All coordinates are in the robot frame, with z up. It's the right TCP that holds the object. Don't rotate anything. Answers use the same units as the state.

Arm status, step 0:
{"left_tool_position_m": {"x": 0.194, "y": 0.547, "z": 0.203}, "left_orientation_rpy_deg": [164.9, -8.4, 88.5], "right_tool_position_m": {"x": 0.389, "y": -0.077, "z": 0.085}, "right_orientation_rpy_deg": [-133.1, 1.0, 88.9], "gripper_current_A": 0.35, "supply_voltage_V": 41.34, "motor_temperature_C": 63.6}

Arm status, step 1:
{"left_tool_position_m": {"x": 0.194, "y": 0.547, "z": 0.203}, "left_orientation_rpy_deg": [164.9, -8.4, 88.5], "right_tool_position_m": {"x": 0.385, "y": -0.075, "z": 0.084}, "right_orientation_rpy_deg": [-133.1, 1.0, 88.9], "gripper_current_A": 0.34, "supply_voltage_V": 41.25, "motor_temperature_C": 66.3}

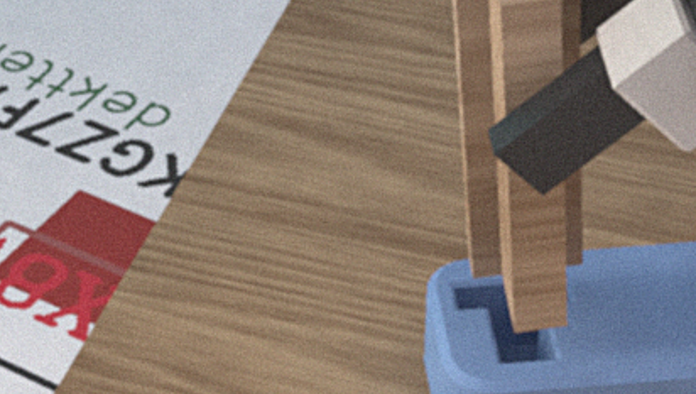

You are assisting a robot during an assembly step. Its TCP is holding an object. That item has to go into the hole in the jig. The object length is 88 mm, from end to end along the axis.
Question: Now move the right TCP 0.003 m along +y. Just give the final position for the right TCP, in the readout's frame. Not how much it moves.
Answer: {"x": 0.385, "y": -0.072, "z": 0.084}
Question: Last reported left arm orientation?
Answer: [164.9, -8.4, 88.5]
